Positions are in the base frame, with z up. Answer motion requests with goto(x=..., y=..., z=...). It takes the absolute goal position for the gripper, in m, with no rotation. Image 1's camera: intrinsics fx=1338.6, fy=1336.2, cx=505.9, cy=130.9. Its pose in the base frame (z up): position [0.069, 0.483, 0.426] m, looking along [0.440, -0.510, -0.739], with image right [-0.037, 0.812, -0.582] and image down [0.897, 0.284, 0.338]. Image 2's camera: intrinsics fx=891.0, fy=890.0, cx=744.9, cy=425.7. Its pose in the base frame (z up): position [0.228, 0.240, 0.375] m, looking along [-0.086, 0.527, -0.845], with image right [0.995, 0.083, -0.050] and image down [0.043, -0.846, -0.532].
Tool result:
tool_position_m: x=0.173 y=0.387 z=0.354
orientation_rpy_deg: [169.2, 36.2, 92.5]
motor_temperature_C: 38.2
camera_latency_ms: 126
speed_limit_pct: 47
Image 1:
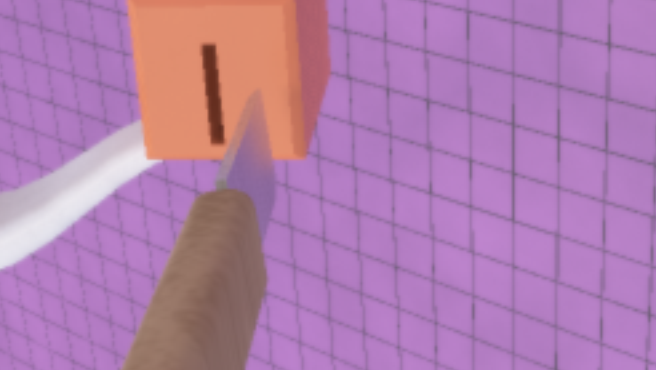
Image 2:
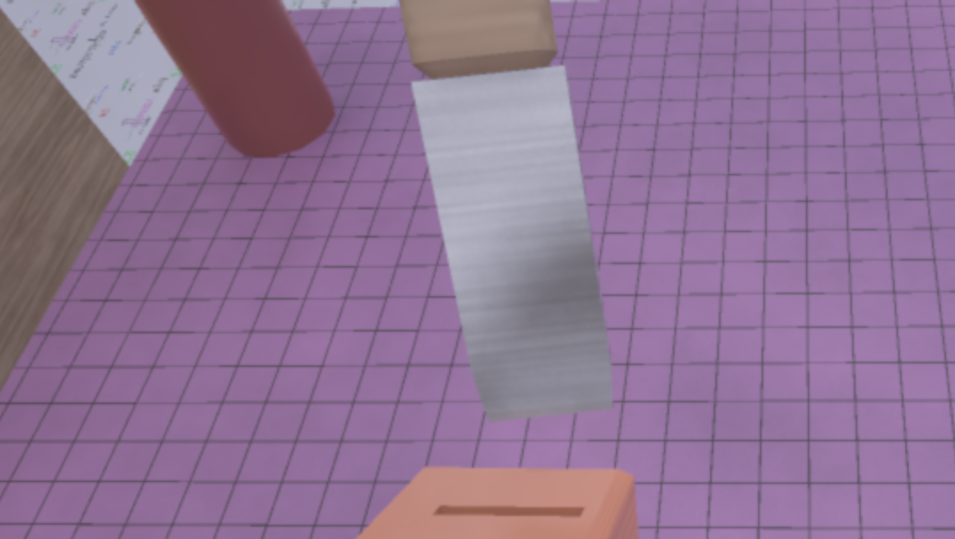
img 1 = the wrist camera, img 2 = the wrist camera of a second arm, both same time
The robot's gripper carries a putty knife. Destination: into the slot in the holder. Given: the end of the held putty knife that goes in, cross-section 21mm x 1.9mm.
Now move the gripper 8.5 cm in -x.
goto(x=0.088, y=0.387, z=0.354)

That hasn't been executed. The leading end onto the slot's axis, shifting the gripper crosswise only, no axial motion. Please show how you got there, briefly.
Now at x=0.173 y=0.387 z=0.354
Move by x=-0.004 y=-0.010 z=0.007
x: 0.173 - 0.004 = 0.169
y: 0.387 - 0.010 = 0.377
z: 0.354 + 0.007 = 0.361
Final answer: goto(x=0.169, y=0.377, z=0.361)
